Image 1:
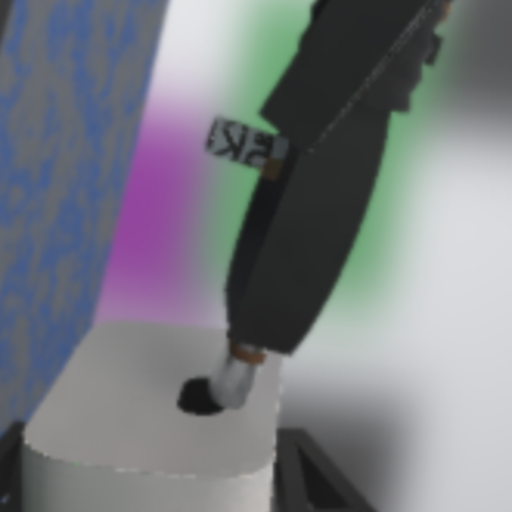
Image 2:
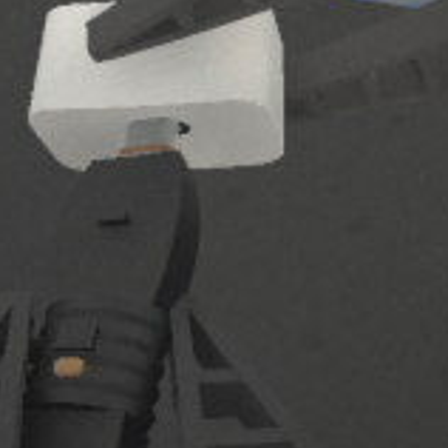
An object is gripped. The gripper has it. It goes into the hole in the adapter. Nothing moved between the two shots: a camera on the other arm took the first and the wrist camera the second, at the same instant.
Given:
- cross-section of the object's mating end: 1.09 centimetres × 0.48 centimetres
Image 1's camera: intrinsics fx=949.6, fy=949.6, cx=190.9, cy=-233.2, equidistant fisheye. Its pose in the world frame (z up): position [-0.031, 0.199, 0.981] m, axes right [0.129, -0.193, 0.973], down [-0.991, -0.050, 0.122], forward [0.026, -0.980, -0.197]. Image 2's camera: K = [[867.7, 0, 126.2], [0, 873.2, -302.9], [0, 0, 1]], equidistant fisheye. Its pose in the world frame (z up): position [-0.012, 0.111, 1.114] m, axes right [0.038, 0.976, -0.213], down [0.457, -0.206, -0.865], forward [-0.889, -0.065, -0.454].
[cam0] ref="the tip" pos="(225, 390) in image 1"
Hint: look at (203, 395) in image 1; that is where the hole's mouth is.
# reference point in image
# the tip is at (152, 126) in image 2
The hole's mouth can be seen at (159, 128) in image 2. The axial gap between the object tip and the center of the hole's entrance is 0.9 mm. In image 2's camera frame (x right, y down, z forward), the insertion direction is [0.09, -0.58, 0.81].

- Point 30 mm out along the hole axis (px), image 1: (216, 189)
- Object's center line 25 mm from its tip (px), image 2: (130, 227)
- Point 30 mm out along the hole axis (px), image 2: (146, 272)
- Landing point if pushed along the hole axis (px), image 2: (153, 122)
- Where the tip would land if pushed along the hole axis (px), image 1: (225, 395)
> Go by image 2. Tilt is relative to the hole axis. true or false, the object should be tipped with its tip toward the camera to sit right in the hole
true
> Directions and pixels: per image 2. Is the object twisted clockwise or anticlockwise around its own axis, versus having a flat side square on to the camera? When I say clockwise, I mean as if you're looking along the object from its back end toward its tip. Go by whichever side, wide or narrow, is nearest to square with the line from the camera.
Anticlockwise
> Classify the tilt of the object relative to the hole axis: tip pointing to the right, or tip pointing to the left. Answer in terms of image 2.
Right
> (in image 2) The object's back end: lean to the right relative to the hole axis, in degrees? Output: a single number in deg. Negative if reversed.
-5.1
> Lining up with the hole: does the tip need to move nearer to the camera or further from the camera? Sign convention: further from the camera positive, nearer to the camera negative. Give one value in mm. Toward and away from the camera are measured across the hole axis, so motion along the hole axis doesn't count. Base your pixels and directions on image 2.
3
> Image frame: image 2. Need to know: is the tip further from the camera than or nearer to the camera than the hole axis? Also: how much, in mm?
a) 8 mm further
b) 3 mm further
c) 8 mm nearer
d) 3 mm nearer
d
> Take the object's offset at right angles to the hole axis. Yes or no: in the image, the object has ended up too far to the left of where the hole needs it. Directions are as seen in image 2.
Yes
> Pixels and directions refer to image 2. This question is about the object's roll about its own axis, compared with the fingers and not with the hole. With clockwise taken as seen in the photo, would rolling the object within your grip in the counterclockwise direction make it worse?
Yes
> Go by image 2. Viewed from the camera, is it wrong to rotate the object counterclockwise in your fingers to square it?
Yes
